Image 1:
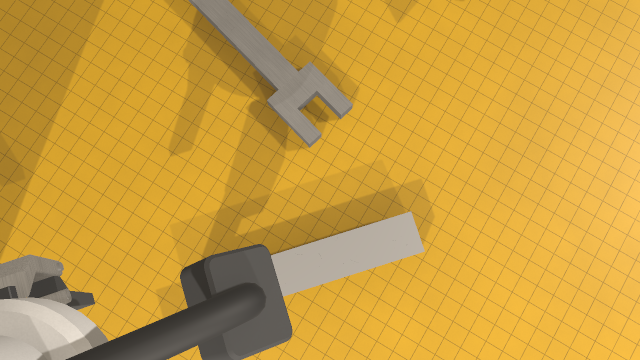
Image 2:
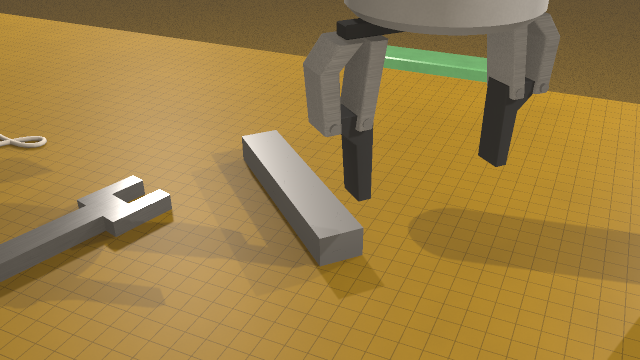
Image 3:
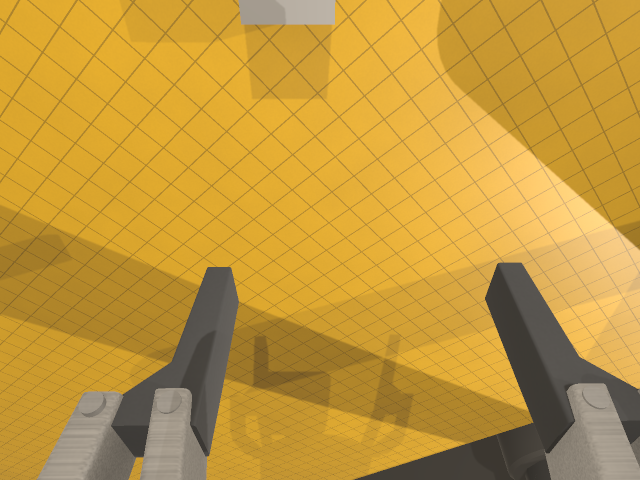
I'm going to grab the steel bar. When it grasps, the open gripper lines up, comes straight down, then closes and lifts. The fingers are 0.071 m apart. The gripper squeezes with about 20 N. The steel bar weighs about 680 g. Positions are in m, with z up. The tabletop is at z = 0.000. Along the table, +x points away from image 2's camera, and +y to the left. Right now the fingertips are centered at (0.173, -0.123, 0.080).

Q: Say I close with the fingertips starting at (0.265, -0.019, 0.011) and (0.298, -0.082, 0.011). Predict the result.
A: It's held firmly, and lifts cleanly.
